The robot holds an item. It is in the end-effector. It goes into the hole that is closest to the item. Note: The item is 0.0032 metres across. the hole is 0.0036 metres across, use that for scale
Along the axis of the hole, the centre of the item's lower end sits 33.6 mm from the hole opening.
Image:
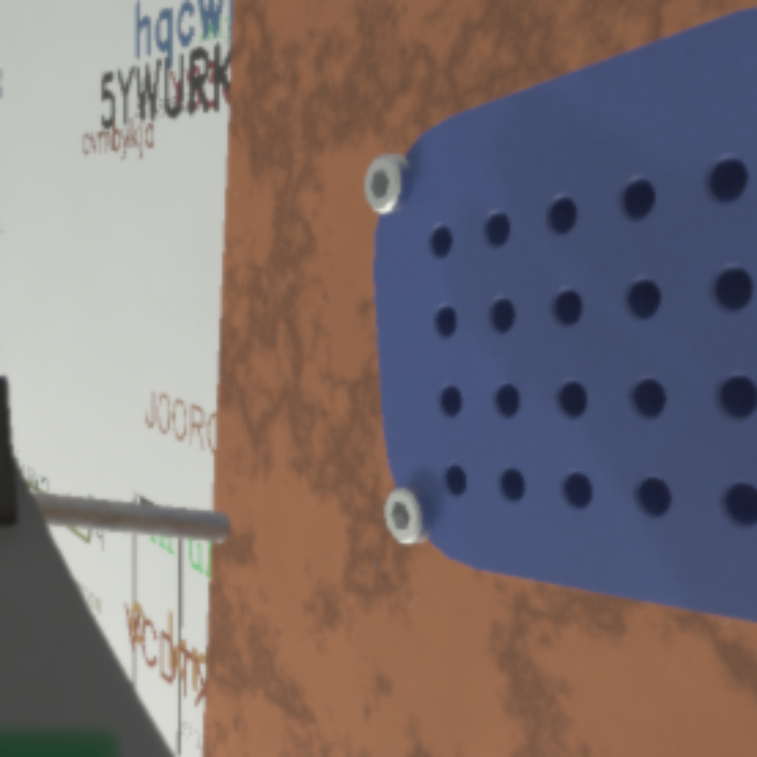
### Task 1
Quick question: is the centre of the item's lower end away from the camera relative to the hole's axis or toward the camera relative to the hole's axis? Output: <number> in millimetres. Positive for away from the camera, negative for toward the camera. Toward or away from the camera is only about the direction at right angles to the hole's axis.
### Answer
1.7
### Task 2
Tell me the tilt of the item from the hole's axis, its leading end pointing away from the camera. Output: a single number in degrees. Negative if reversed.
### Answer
1
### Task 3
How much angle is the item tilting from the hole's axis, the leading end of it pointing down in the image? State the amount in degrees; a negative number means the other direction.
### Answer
11
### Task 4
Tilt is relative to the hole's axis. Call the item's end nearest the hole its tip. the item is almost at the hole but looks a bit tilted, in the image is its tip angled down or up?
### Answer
its tip is angled down.
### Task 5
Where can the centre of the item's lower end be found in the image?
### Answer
[224, 527]
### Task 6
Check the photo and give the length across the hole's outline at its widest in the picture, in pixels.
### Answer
33 px
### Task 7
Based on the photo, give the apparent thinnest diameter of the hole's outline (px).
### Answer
23 px
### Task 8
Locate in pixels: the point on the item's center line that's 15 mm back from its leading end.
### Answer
[89, 513]
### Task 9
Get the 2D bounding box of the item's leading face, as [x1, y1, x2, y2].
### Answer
[217, 512, 231, 542]
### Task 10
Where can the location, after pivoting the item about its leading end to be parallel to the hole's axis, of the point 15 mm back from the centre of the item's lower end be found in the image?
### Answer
[89, 543]
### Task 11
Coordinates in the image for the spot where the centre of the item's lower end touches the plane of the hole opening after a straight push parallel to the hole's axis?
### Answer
[501, 495]
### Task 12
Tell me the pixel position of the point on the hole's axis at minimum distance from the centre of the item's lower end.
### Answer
[230, 515]
